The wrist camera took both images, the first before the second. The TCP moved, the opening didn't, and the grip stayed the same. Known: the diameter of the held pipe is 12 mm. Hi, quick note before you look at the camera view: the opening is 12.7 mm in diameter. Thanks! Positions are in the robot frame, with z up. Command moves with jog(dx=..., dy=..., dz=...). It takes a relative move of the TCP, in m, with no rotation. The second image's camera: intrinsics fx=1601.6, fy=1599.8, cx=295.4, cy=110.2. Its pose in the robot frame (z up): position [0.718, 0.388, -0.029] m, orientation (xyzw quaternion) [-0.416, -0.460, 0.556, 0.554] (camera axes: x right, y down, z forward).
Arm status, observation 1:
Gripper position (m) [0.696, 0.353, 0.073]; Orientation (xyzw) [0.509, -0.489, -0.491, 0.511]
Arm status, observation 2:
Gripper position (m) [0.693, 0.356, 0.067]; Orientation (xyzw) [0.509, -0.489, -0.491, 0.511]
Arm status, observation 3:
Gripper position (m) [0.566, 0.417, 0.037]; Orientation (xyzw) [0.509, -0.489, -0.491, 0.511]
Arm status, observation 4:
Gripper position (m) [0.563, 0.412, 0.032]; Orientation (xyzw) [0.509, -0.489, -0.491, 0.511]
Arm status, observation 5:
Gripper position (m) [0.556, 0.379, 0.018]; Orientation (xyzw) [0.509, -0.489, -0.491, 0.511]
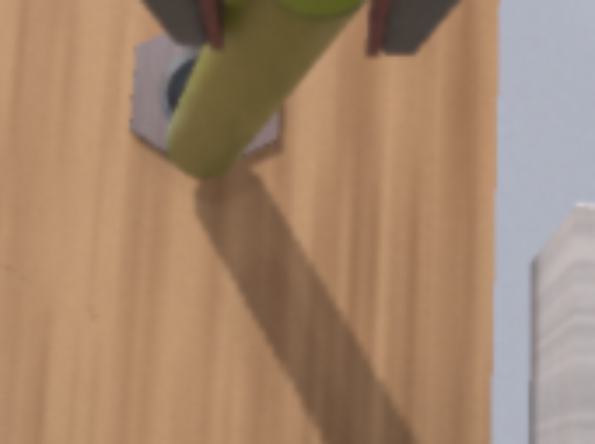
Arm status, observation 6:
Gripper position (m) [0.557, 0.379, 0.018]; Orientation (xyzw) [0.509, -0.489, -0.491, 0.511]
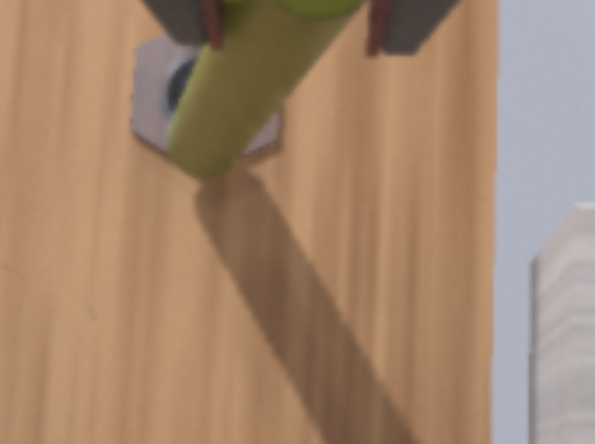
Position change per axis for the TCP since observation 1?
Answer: [-0.139, 0.026, -0.055]
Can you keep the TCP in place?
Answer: jog(dx=0.000, dy=0.000, dz=0.000)
